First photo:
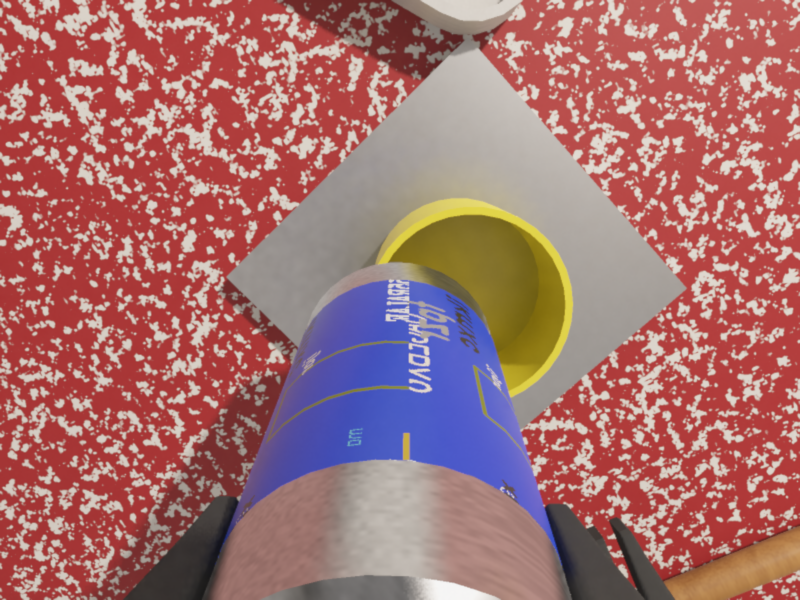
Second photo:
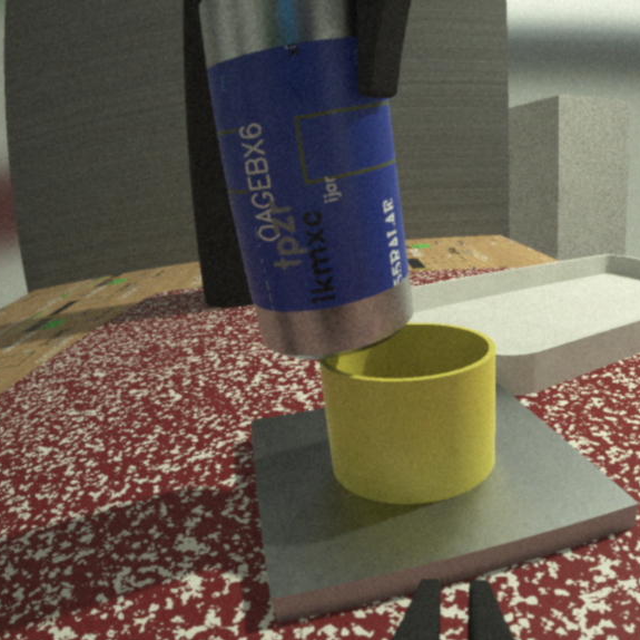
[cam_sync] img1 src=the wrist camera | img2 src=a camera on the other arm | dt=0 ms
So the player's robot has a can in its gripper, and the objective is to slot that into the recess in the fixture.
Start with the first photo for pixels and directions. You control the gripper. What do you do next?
Tilt the can's rear end 8° up in the image, pivoting on its leading end. Move the can 16 mm right and 7 mm up in the image. Then guide it straight in.
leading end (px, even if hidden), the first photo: (397, 347)
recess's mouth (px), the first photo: (469, 310)
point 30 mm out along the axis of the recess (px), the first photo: (489, 350)
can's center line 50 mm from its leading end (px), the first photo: (392, 503)
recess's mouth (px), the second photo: (406, 347)
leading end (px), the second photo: (338, 326)
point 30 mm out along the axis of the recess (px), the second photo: (401, 229)
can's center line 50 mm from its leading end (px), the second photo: (304, 128)
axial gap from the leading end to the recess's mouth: 6 mm
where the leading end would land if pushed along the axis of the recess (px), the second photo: (340, 349)
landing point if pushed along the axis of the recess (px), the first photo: (398, 339)
